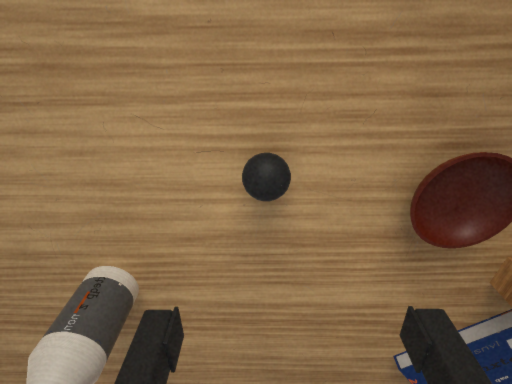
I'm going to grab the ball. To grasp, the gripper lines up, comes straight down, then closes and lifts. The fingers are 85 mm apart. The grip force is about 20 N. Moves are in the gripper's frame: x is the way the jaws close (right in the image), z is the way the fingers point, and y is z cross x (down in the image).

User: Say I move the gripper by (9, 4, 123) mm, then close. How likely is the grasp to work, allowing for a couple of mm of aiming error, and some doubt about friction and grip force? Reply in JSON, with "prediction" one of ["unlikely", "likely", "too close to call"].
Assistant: {"prediction": "too close to call"}

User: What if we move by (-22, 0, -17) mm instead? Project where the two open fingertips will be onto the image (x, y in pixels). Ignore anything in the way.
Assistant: (106, 363) and (358, 363)
